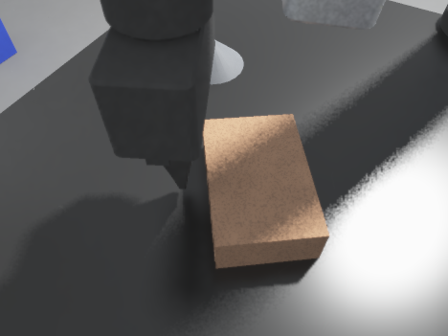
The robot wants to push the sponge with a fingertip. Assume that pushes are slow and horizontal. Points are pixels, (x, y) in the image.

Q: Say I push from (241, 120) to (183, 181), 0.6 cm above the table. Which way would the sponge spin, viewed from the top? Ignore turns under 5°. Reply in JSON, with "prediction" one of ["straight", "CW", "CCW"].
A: {"prediction": "CCW"}
